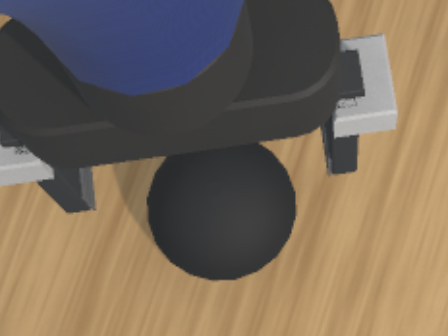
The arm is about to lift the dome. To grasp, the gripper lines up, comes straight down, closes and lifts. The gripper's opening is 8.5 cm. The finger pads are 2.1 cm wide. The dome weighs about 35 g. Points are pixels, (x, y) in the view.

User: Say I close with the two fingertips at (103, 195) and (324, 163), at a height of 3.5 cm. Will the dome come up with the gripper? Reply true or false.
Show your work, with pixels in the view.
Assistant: Way in: clear.
Between the pads: nothing. They close 0.5 cm short of it.
Answer: false
